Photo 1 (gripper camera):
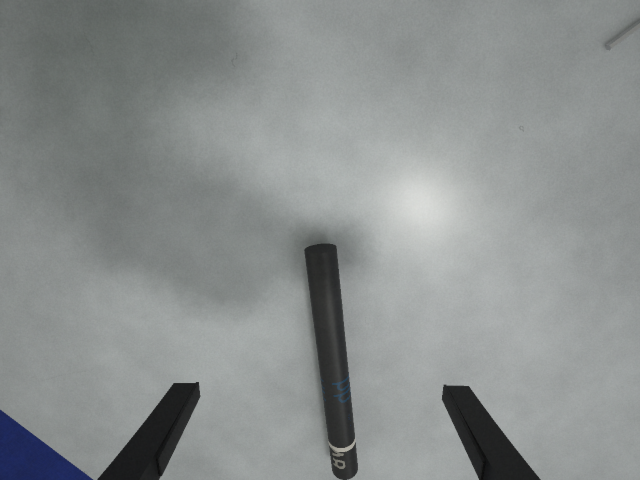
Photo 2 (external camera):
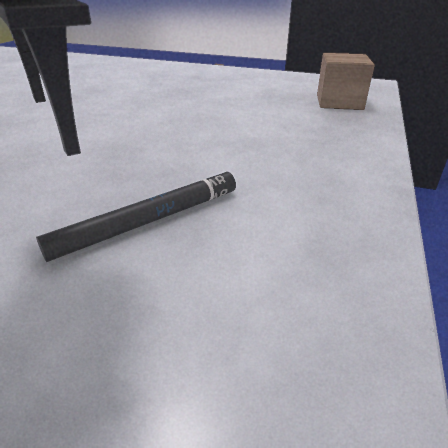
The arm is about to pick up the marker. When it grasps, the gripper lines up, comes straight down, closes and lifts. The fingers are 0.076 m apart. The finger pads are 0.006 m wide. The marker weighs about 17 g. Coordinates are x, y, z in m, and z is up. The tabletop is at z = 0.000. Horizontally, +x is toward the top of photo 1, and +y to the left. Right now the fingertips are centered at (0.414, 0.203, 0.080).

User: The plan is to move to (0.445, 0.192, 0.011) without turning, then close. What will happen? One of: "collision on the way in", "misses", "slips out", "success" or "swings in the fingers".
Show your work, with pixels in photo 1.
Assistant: Open fingertips: (264, 236) and (421, 237)
Their height above the table: 0.011 m
Way in: clear.
Between the pads: nothing. They close 0.003 m to the side of it.
Answer: misses

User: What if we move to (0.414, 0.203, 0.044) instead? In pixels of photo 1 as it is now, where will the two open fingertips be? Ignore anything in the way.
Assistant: (229, 329) and (413, 331)

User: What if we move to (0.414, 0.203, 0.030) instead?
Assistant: (238, 312) and (404, 313)

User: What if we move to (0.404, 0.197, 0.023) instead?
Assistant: (254, 325) and (411, 327)

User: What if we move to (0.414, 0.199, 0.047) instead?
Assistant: (236, 332) and (423, 334)
